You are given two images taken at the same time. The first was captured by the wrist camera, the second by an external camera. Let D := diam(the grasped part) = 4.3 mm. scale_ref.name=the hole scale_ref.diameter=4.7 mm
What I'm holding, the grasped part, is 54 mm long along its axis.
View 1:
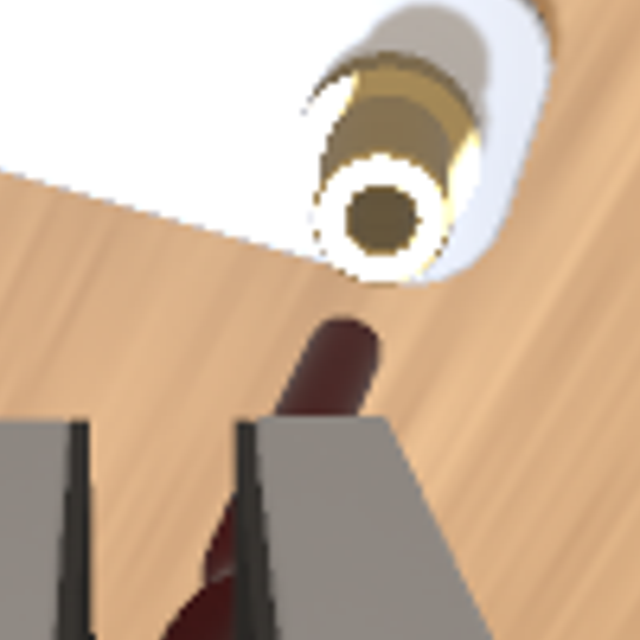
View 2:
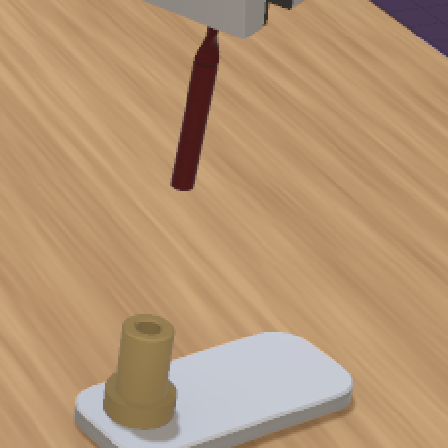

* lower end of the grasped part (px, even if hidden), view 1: [346, 348]
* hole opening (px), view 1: [381, 220]
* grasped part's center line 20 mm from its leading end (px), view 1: [279, 495]
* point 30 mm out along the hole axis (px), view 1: [368, 382]
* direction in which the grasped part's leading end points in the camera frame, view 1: [0.22, -0.43, 0.88]
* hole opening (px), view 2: [148, 326]
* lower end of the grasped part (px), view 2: [181, 187]
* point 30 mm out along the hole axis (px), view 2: [166, 189]
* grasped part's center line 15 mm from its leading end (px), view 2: [196, 111]
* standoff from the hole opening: 0.0307 m
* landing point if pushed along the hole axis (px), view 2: [163, 328]
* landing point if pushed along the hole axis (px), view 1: [363, 187]

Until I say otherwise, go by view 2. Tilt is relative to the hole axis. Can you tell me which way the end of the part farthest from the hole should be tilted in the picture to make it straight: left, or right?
Left

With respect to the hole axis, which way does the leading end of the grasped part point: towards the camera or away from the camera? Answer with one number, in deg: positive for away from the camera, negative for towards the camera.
-7

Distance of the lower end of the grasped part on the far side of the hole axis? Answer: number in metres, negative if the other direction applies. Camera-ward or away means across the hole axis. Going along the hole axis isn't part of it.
-0.0002

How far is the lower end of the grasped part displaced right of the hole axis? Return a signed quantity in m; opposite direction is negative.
0.0026

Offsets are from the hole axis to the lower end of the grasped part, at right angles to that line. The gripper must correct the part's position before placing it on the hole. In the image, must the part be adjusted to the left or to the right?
To the left
